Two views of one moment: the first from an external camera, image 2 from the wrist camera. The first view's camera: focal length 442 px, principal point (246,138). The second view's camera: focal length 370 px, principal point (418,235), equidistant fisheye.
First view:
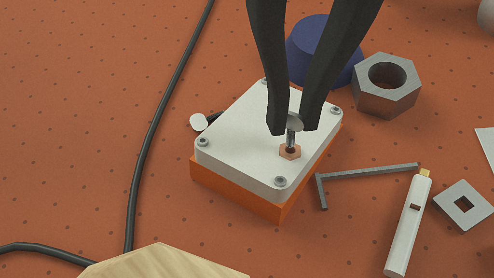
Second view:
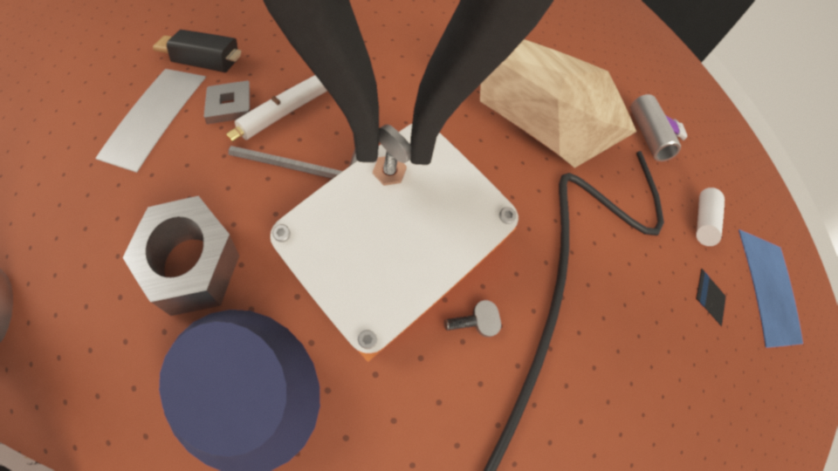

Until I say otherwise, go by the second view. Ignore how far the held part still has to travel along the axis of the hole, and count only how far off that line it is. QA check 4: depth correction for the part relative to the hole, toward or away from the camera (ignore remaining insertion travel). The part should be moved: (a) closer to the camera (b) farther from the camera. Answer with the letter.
b

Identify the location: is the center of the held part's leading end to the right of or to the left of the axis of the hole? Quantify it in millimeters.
0.1 mm left
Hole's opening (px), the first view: (290,149)
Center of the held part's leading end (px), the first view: (290,144)
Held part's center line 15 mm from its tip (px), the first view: (291,125)
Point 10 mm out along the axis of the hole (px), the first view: (292,136)
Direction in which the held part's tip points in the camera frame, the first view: [0.02, 0.70, 0.71]
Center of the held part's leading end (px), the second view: (389,169)
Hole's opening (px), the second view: (389,168)
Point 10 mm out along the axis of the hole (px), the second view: (390,156)
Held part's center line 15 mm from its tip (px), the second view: (393,149)
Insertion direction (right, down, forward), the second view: [-0.09, 0.31, 0.95]
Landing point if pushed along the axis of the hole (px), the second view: (389,172)
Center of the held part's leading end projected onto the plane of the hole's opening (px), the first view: (289,147)

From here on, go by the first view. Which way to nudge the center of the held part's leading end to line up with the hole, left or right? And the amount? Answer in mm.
0.6 mm right
